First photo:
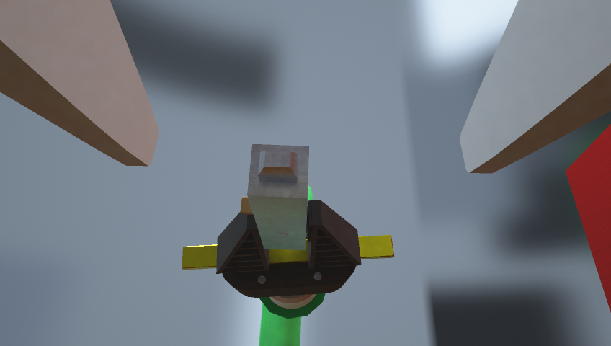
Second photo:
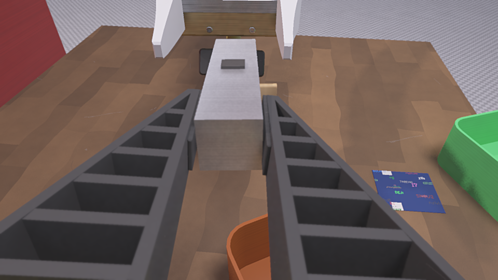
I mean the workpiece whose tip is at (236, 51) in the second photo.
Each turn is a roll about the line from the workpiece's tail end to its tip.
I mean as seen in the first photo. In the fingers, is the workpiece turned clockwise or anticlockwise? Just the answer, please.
clockwise
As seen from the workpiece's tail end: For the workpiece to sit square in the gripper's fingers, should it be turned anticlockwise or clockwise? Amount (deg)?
5.5 degrees clockwise
